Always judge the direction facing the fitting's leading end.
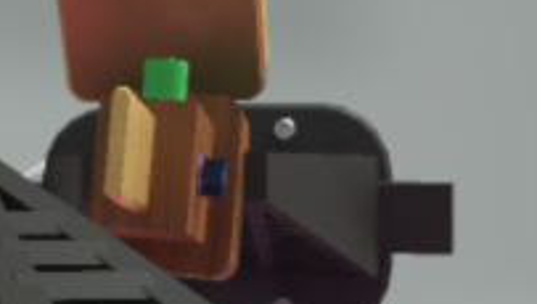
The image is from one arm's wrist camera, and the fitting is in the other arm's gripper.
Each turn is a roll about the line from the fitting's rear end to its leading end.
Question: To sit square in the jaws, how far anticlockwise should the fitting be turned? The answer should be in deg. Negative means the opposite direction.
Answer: 5
